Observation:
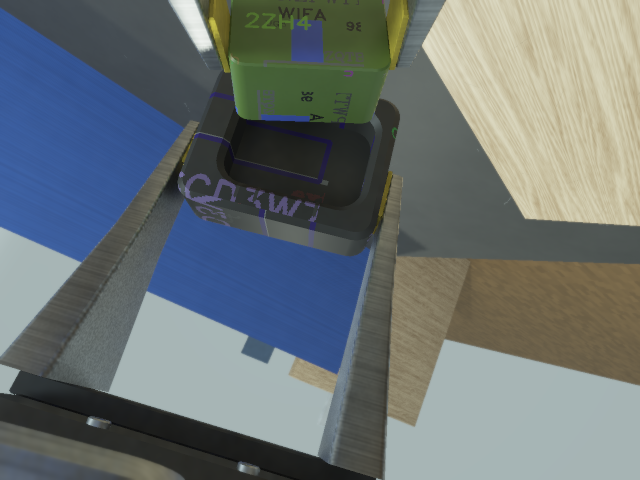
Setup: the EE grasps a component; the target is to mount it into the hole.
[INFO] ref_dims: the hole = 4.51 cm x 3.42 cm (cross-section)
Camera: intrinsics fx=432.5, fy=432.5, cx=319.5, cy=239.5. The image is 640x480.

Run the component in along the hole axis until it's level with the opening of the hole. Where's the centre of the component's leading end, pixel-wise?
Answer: (304, 119)
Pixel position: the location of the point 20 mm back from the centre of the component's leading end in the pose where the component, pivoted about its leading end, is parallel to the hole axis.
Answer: (305, 28)
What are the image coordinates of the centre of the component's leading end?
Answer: (305, 82)
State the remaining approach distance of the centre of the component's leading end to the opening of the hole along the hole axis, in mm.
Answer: 18.7 mm
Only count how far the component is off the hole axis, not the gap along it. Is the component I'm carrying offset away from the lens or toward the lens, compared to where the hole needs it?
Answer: It's offset away from the lens.
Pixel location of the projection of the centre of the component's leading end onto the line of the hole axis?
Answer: (301, 109)
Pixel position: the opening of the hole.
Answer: (301, 144)
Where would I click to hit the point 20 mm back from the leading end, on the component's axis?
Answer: (310, 25)
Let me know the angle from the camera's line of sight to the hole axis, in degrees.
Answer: 30°
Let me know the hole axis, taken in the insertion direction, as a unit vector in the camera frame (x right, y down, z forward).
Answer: [-0.04, 0.30, 0.95]
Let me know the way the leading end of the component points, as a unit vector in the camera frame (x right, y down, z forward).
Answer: [-0.09, 0.36, 0.93]
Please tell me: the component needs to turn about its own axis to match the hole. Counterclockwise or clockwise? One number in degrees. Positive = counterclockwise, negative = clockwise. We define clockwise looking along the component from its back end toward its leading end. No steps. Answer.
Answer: -16
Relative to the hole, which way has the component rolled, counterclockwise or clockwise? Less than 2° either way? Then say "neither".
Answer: counterclockwise
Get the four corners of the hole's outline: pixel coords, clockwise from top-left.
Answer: (249, 84), (380, 116), (357, 209), (216, 174)
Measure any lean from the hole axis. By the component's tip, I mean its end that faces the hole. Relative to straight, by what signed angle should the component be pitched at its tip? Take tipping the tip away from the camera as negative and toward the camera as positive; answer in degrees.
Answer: -4°
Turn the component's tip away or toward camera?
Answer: away
